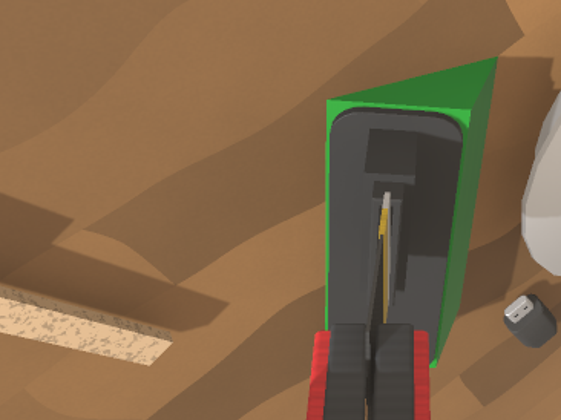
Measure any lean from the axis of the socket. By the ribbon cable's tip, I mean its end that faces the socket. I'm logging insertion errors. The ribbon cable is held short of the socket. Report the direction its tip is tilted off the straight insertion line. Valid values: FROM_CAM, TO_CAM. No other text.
FROM_CAM
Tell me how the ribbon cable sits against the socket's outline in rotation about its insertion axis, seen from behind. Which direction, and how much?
Counterclockwise, 3 degrees
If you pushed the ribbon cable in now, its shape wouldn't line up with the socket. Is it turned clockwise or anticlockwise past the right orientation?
It's turned anticlockwise past it.
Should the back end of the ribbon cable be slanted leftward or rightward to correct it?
It should be slanted rightward.
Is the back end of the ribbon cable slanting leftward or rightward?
It slants leftward.
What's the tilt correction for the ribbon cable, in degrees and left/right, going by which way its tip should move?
2° left
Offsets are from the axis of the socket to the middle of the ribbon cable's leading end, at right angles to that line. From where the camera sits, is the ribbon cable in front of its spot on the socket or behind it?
in front
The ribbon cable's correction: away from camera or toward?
Away from the camera.
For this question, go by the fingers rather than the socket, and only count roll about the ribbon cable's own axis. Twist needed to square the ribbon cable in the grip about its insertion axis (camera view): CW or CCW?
CW
